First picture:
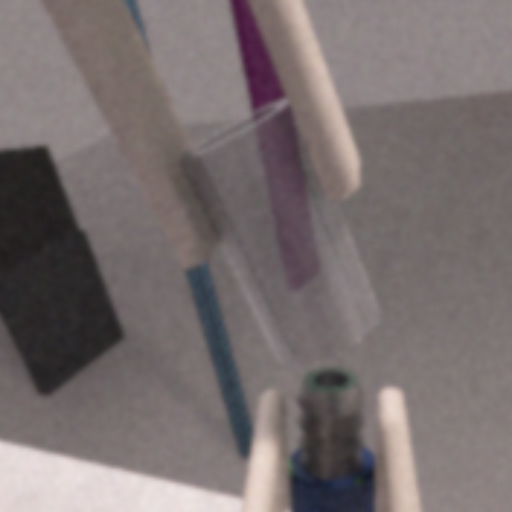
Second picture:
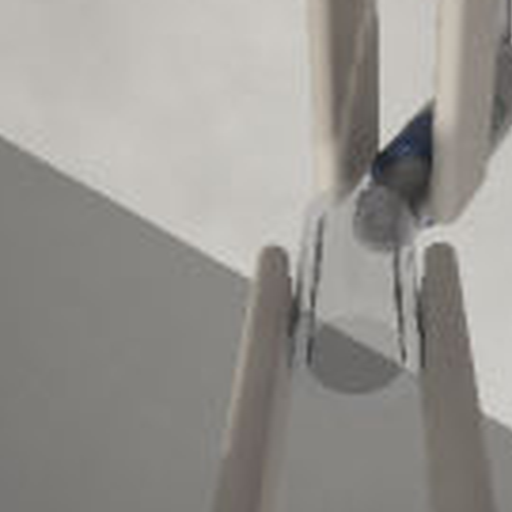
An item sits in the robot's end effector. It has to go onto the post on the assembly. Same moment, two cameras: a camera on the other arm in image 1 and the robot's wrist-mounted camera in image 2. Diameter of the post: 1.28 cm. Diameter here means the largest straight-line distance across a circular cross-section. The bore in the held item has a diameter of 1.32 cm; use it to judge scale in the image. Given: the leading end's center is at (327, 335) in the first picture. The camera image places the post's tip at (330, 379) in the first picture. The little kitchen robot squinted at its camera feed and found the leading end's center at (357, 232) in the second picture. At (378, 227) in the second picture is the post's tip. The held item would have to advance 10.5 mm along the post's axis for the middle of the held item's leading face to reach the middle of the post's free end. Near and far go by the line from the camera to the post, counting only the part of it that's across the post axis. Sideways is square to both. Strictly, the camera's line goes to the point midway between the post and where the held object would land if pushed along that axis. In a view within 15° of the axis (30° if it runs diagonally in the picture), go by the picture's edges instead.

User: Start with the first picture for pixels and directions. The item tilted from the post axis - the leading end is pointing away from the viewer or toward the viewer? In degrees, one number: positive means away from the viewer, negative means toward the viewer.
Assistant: -1.9
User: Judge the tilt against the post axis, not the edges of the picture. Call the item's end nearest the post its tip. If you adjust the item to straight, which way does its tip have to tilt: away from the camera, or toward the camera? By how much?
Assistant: Away from the camera, 1.9 degrees
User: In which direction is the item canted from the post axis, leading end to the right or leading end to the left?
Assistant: right
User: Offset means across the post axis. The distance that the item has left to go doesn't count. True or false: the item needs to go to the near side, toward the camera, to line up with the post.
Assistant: False
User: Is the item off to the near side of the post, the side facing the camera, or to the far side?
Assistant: near
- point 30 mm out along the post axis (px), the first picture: (329, 205)
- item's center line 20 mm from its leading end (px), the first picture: (276, 221)
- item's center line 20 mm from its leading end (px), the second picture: (356, 300)
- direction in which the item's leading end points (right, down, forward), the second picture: [0.06, -0.63, 0.77]
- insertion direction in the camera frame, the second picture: [0.43, -0.57, 0.70]
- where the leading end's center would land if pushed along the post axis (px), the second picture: (380, 205)
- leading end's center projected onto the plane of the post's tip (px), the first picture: (328, 390)
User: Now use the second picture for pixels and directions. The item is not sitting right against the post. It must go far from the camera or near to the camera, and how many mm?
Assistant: Far from the camera, by 3.7 mm.
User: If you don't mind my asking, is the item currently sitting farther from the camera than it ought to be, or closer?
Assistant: closer
